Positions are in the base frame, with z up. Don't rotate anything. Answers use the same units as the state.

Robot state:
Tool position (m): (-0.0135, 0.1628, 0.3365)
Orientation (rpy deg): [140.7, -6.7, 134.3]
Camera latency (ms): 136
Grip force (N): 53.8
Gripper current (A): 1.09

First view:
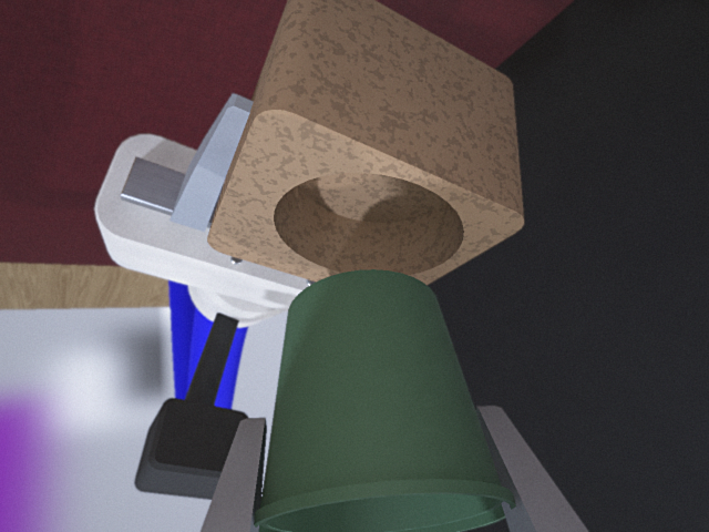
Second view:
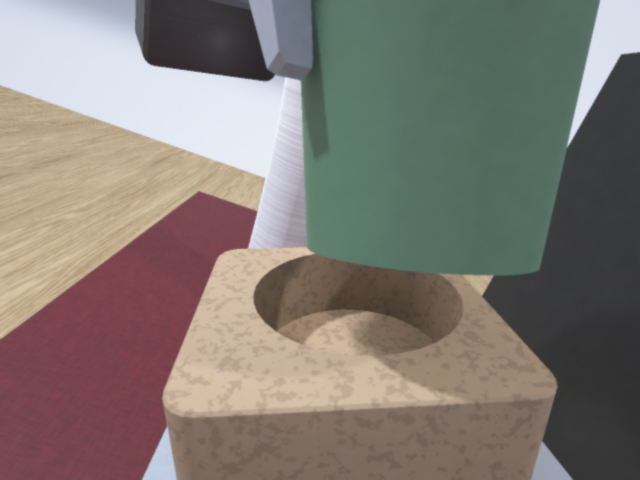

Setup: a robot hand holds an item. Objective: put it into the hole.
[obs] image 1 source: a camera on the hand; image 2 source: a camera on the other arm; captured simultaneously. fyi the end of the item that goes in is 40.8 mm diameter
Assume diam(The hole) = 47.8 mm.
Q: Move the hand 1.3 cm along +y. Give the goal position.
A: (-0.0135, 0.1758, 0.3365)

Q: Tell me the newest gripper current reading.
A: 1.09 A
